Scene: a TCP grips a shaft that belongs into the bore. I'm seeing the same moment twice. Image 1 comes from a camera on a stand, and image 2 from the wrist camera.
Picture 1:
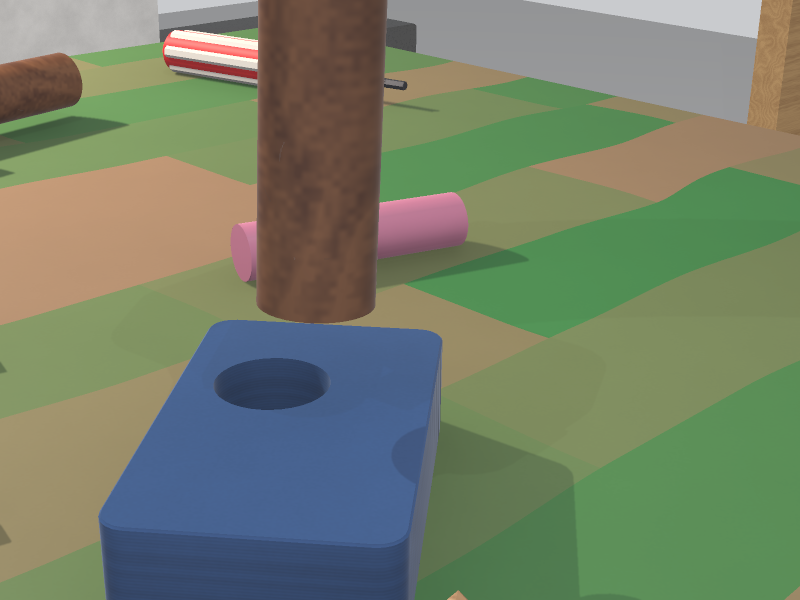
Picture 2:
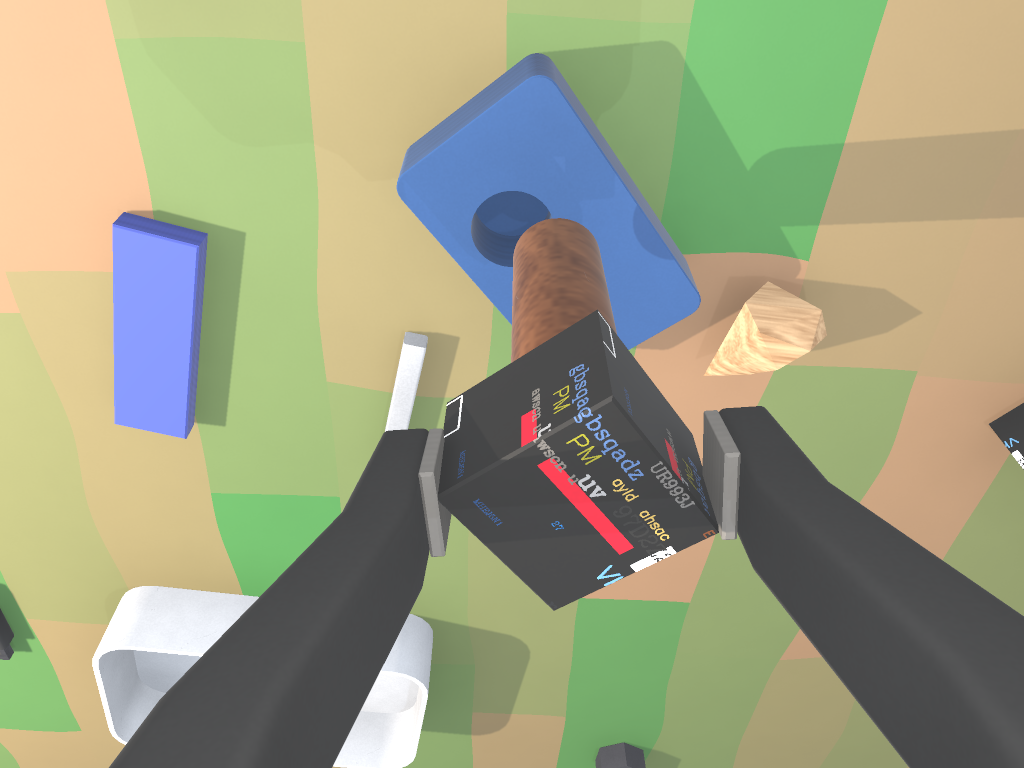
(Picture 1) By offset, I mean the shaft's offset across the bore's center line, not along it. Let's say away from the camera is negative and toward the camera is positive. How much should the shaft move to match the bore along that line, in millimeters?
-7.5 mm
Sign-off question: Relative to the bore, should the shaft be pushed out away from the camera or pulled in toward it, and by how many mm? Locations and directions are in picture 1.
Out away from the camera, 7.5 mm
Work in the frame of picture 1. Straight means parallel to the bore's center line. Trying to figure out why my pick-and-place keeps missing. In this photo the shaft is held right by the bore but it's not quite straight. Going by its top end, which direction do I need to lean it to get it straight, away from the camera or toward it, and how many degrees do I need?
Toward the camera, 3.0°
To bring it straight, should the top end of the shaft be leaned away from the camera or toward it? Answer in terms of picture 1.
Lean it 3.0 degrees toward the camera.
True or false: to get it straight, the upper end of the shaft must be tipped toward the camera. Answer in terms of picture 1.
True
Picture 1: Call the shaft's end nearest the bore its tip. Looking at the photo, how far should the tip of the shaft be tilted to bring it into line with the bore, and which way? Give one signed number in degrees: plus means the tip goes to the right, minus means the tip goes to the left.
2.0°
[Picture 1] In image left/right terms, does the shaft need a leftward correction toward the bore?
Yes
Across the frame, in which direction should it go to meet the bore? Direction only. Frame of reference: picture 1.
left
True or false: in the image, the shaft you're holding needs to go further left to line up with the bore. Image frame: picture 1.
True
